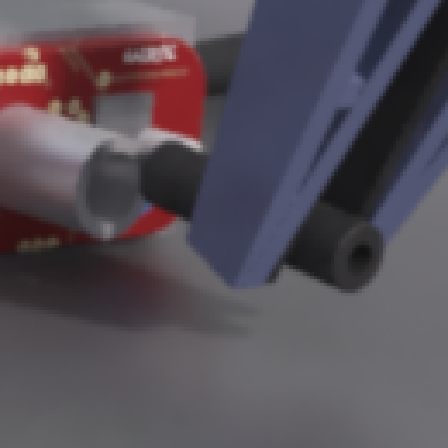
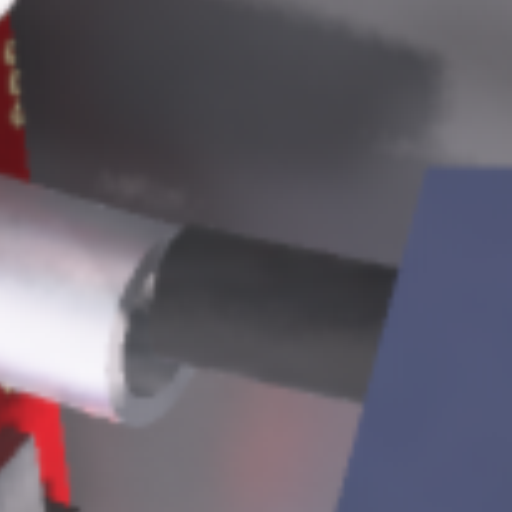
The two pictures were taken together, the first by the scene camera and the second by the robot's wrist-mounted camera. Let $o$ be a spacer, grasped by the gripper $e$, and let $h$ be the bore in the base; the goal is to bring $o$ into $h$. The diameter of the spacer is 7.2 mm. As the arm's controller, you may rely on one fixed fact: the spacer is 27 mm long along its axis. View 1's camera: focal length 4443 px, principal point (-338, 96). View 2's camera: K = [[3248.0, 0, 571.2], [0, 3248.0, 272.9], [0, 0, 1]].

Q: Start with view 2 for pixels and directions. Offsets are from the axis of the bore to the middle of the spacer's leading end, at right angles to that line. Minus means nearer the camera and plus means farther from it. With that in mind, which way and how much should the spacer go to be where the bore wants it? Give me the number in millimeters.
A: +4 mm
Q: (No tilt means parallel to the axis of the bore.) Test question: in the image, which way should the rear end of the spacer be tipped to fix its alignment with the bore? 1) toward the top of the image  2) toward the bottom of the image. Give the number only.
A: 2
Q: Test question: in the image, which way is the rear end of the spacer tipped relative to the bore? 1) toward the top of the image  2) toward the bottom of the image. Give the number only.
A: 1
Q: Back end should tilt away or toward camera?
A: toward
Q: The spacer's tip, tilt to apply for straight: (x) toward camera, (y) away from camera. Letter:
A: y
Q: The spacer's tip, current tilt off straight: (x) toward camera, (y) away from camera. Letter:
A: x
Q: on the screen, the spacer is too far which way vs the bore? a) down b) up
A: b
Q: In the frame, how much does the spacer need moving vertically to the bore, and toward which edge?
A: 2 mm, toward the bottom edge
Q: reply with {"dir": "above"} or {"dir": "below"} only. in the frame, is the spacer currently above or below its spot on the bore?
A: {"dir": "above"}
